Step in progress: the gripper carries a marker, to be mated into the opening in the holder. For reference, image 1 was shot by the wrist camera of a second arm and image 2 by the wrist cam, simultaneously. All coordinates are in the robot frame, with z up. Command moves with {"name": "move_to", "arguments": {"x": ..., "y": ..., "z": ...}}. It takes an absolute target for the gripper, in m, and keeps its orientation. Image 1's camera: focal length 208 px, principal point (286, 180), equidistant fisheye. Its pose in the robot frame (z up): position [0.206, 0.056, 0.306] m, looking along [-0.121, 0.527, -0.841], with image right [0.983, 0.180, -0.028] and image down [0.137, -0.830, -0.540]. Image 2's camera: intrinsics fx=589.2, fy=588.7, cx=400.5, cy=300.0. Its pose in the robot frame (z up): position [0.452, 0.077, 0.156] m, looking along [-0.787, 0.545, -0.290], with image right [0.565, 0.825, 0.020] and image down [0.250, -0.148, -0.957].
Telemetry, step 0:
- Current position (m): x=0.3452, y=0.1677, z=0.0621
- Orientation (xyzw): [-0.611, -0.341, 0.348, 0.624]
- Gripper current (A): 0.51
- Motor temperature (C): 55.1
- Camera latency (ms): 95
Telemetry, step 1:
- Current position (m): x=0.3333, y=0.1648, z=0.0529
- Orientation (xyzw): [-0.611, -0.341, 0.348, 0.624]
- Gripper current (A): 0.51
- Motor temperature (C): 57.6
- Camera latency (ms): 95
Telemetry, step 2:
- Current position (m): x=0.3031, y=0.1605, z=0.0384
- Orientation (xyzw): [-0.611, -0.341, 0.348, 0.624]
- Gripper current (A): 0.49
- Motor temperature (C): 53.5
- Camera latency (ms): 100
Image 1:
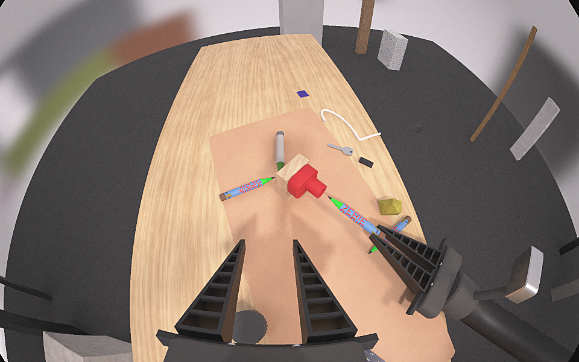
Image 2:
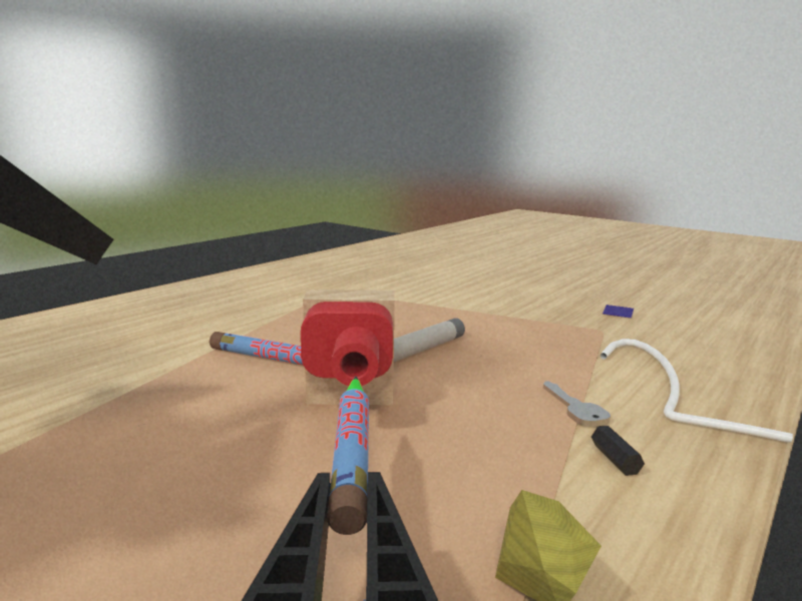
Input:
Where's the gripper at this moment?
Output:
x=0.3031, y=0.1605, z=0.0384

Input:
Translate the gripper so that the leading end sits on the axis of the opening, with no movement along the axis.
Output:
{"name": "move_to", "arguments": {"x": 0.3025, "y": 0.1595, "z": 0.0400}}

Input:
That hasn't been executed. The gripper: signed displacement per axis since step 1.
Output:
x=-0.0302, y=-0.0043, z=-0.0145

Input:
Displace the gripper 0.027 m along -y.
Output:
{"name": "move_to", "arguments": {"x": 0.3031, "y": 0.1335, "z": 0.0384}}
